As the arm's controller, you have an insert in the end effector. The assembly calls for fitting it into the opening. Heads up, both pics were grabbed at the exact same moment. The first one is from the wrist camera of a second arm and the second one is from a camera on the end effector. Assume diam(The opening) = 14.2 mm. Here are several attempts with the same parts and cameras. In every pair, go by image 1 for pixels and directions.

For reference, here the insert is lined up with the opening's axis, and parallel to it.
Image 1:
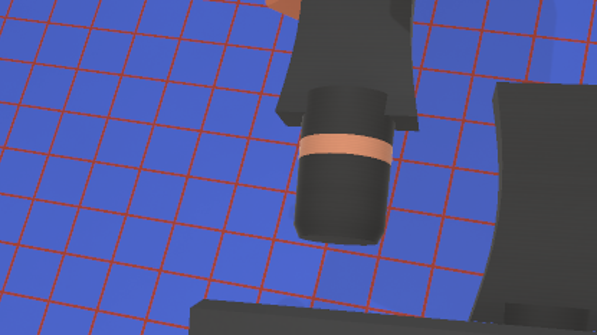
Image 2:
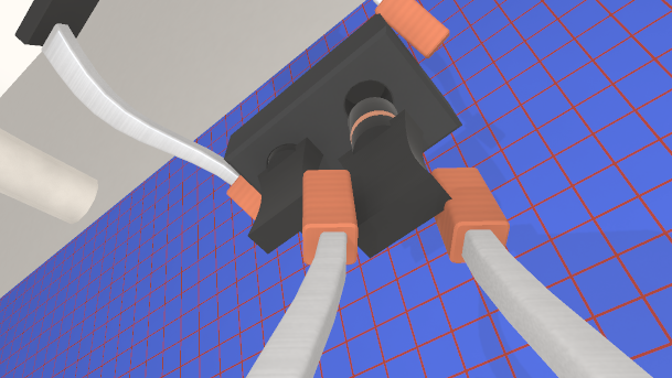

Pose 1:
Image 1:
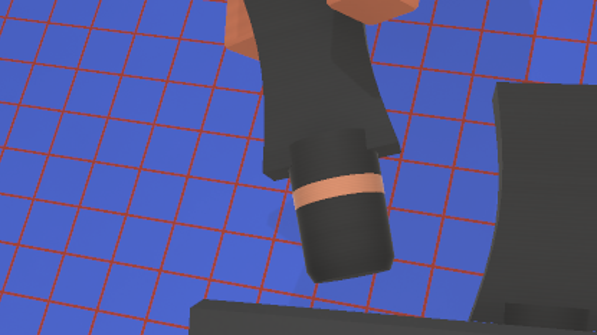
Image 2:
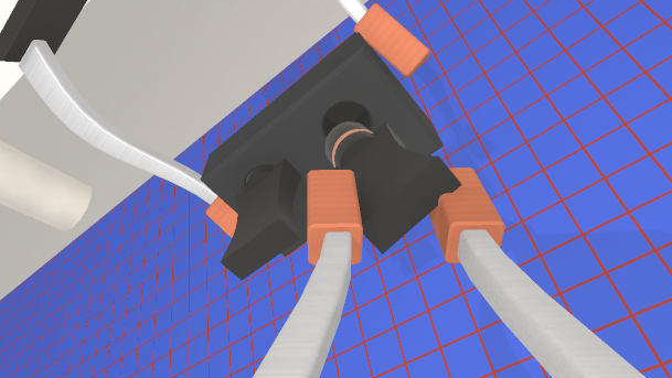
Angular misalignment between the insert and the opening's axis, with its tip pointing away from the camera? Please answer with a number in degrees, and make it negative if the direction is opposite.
0
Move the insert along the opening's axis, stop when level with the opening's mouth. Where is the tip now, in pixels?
(349, 311)

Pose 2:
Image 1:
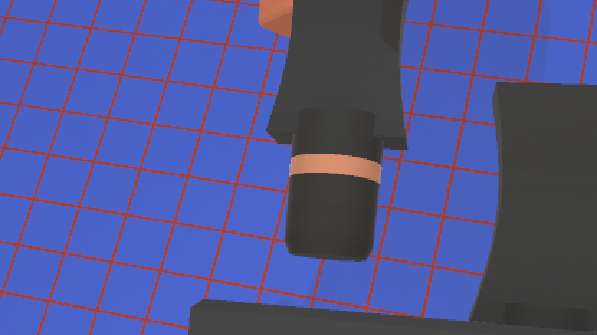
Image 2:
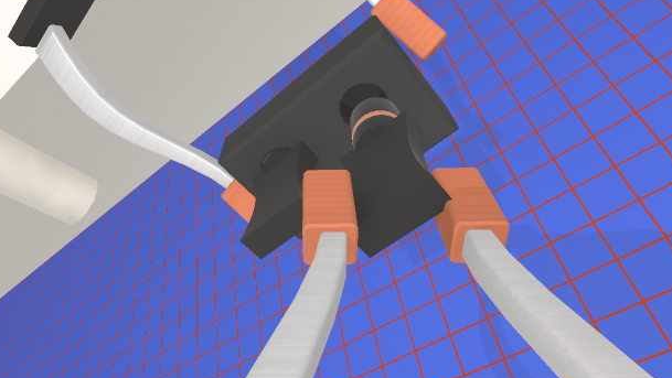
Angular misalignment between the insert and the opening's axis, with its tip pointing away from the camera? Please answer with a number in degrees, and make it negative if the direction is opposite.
0
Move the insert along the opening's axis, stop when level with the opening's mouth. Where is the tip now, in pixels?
(323, 309)

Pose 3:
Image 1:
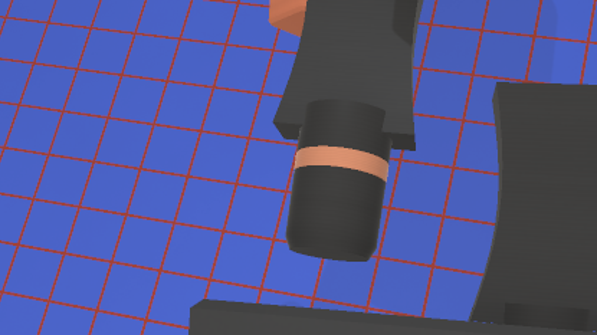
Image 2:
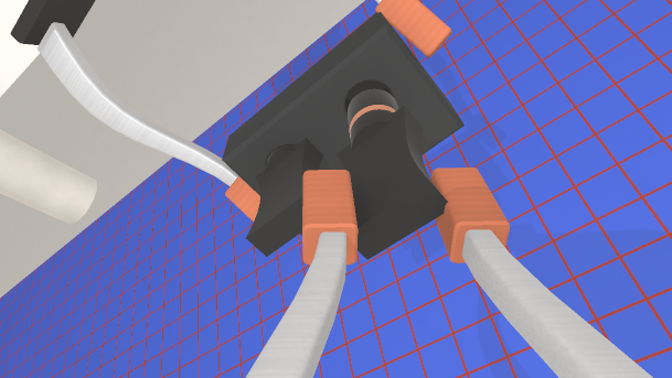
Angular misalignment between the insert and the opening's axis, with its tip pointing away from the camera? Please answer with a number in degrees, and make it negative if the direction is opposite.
-3
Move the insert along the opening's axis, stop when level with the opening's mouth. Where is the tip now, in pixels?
(324, 309)
